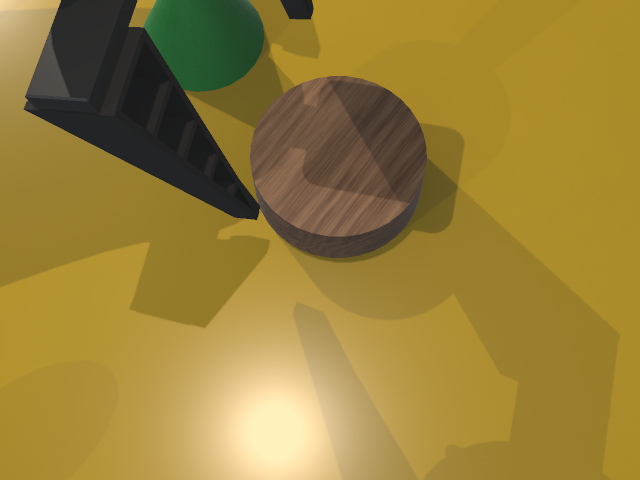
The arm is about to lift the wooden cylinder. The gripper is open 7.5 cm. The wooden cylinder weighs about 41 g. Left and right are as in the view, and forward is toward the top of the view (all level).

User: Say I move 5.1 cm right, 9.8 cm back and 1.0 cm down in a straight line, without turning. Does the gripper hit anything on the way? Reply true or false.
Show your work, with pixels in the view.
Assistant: Path of the gripper's tip: [275, 109] to [429, 390]
Height above the table: 2.7 cm to 1.7 cm
After 3.9 cm, a finger hits the wooden cylinder at [340, 96].
Answer: true
